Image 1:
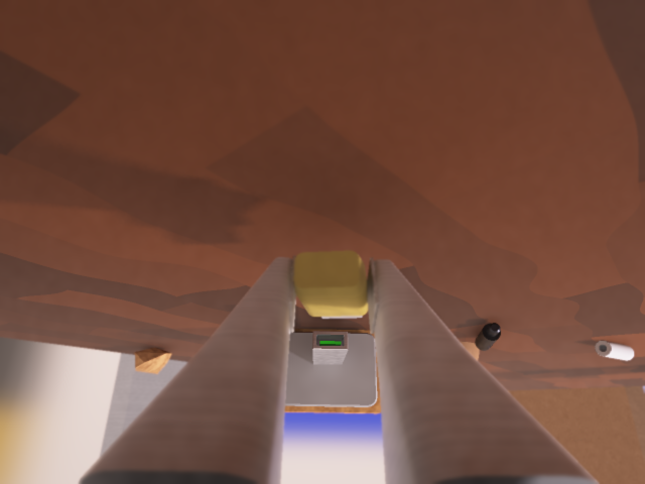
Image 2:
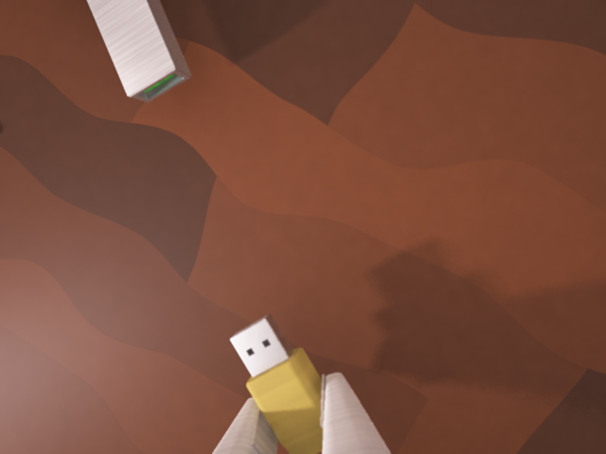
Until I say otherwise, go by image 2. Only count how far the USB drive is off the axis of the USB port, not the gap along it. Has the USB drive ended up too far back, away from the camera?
No

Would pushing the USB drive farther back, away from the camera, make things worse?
No

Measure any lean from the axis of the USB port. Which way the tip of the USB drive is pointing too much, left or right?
It points too much to the left.

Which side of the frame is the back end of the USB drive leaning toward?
Right

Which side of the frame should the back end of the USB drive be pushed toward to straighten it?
Left

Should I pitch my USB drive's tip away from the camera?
No.

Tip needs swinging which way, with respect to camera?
Toward the camera.

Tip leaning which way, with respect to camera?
Away from the camera.

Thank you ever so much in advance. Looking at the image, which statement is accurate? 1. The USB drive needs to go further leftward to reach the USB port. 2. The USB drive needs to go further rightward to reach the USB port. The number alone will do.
2

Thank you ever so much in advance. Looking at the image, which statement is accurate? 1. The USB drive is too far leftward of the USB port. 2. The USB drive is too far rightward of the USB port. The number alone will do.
1
